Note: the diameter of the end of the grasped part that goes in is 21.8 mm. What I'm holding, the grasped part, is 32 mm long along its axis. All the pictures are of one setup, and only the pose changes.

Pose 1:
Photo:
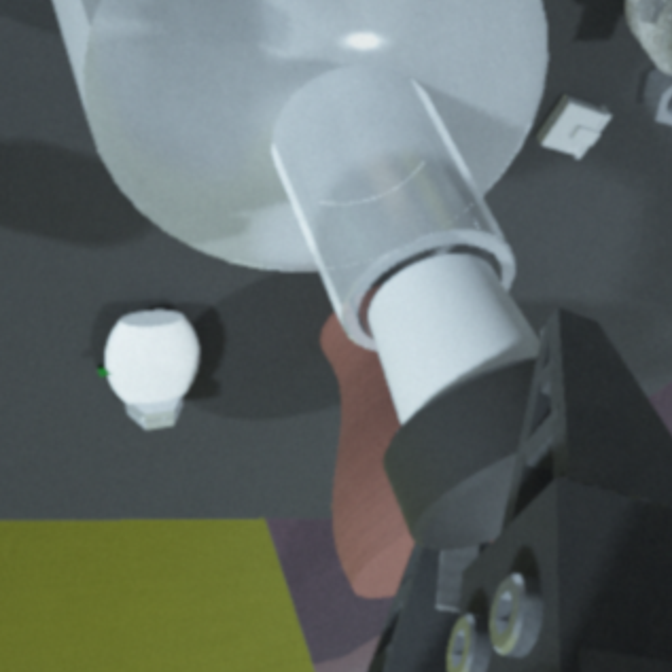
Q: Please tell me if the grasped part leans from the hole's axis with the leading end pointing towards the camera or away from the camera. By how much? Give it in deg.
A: 0.0°
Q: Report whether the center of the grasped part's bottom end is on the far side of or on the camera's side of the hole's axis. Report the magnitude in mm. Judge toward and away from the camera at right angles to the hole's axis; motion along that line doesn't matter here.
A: 0 mm

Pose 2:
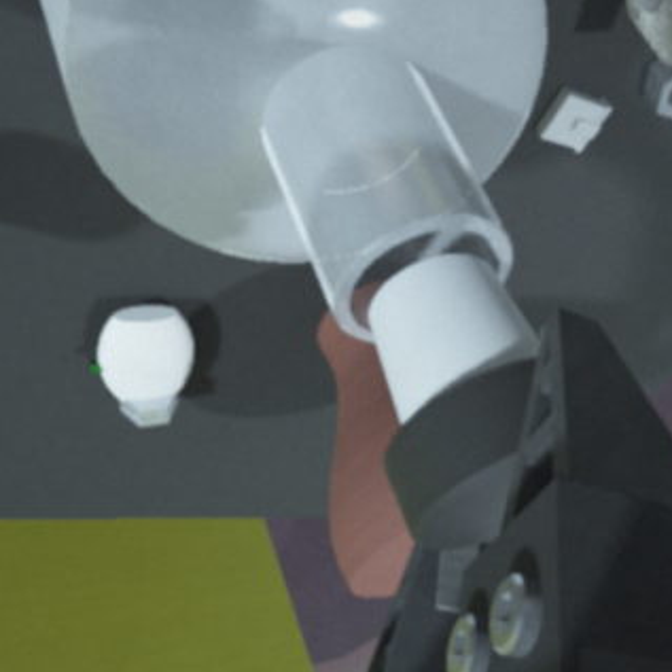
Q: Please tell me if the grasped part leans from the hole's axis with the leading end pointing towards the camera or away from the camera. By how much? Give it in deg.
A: 0.0°
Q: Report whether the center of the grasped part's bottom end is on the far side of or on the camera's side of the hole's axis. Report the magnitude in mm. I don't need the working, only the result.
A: Far side, 3 mm

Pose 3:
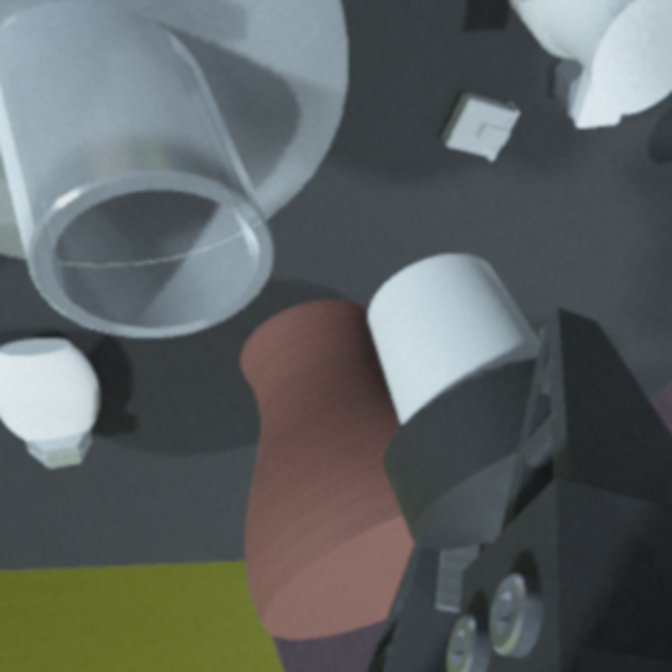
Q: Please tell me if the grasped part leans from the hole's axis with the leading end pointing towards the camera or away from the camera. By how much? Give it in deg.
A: Towards, 3.7°
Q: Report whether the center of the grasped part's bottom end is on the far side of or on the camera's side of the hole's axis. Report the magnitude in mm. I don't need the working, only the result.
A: Far side, 15 mm

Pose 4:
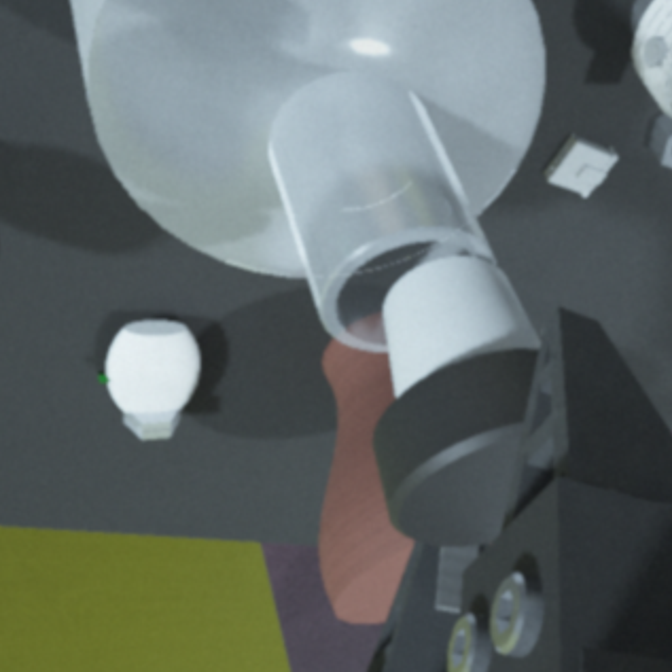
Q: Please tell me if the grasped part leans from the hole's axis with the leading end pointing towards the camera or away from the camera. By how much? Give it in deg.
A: Away, 4.7°
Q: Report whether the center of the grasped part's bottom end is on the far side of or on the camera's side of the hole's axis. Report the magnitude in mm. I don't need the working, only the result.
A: Far side, 3 mm
